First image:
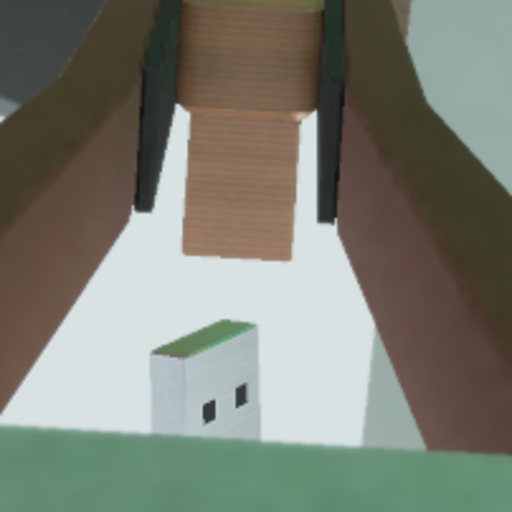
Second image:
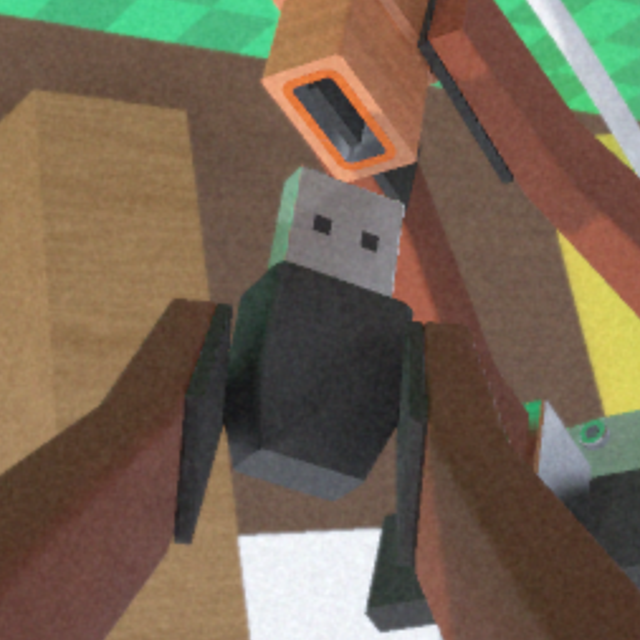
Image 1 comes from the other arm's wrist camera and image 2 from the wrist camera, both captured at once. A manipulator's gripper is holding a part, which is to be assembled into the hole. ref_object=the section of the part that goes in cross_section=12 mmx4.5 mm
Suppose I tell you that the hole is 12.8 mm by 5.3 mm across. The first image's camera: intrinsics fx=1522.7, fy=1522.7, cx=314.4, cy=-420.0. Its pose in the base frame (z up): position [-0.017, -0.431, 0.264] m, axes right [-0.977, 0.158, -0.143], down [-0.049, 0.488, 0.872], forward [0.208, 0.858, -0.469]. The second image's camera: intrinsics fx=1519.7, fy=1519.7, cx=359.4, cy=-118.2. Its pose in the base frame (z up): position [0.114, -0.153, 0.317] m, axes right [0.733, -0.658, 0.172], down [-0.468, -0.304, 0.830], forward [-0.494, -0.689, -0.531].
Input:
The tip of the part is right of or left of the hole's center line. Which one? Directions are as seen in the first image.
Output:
left
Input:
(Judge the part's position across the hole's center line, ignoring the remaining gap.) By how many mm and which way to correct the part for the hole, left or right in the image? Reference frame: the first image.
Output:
3 mm right
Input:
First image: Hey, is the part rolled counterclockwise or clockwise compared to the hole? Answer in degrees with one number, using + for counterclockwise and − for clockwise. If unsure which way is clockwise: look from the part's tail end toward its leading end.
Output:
+33
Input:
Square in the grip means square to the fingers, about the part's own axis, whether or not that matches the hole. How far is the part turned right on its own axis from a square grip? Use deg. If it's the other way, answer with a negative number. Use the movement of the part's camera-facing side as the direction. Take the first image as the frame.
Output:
+23
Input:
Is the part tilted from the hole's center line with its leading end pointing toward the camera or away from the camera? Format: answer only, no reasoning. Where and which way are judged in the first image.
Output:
away
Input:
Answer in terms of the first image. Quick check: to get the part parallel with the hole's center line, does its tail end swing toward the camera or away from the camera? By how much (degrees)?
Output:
away, 10°
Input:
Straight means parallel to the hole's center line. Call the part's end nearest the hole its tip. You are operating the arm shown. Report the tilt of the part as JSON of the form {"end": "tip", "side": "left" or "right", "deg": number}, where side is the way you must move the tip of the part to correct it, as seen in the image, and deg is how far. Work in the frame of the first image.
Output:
{"end": "tip", "side": "right", "deg": 6}
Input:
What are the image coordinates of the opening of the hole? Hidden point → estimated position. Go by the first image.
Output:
(240, 220)
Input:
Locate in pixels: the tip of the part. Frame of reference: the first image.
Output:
(205, 336)
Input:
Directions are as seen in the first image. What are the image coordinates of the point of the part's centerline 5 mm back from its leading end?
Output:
(206, 392)
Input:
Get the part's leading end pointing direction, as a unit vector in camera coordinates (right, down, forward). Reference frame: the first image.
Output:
[-0.04, -0.98, 0.20]
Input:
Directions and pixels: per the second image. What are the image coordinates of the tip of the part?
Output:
(344, 192)
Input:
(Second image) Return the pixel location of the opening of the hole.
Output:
(339, 121)
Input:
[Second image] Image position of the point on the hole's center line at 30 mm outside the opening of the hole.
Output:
(292, 349)
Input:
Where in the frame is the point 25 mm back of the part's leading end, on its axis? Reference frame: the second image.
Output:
(305, 428)
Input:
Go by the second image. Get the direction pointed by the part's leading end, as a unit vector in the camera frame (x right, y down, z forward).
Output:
[0.14, -0.75, 0.65]
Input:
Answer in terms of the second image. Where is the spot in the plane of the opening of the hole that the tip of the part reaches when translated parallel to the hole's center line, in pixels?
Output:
(360, 113)
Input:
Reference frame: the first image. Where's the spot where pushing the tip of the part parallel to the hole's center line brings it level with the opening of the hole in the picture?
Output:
(212, 218)
